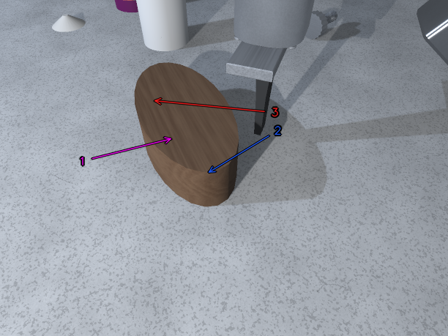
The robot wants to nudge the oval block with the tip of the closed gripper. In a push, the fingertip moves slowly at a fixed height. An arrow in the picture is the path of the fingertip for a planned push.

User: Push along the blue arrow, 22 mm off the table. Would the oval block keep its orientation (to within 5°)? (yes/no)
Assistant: no
